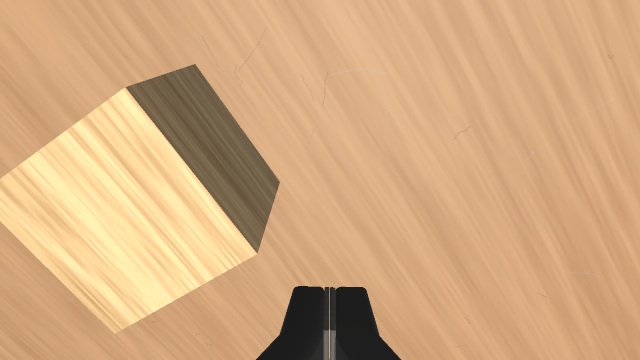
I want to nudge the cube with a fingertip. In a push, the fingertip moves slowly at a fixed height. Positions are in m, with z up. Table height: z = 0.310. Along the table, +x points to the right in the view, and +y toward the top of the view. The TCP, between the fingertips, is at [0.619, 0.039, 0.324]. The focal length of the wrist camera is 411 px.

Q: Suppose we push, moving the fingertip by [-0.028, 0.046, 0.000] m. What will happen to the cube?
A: It slides, and turns counterclockwise by about 30° (seen from above).

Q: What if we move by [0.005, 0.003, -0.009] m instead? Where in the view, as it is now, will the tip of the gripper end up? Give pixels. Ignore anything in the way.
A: [347, 279]

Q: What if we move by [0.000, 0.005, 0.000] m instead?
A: [329, 290]

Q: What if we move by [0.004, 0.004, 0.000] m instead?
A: [343, 292]
